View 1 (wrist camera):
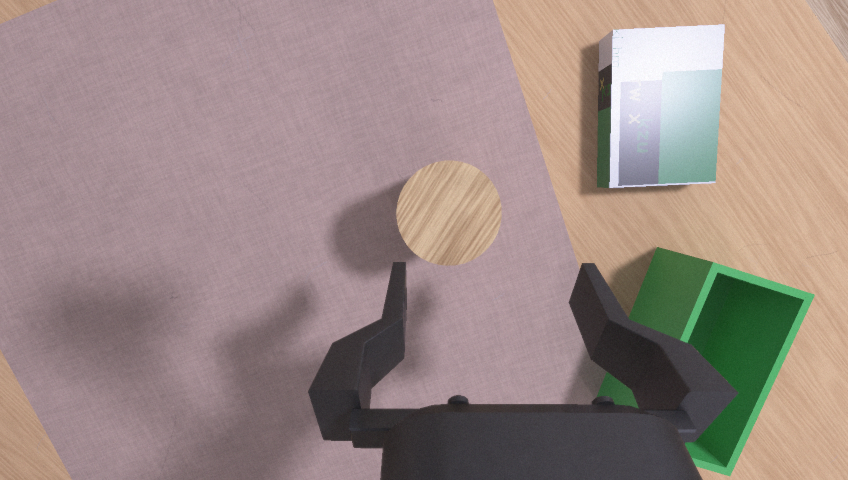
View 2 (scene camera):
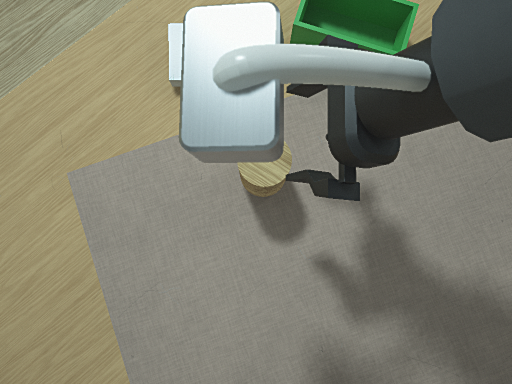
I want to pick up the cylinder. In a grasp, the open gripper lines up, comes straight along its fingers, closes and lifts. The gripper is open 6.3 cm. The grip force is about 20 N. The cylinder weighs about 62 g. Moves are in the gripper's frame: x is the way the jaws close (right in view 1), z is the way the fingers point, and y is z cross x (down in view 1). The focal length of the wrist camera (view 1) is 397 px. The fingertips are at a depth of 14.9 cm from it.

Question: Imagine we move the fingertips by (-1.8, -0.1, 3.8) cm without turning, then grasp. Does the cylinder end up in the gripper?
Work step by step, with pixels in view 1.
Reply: Open fingertips: (368, 220) and (509, 221)
Their height above the table: 5.7 cm
Way in: clear.
The fingers overlap it by 1.7 cm from their tips.
Width at the pads: 4.4 cm
Once gripped, the pads press on it head-on.
Weight: about 62 g
Center of mass: (444, 209)
The pads can hold that.
Answer: Yes.

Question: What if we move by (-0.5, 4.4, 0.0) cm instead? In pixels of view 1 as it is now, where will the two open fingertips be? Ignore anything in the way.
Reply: (397, 354) and (540, 354)

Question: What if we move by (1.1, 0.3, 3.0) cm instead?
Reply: (434, 239) and (577, 240)
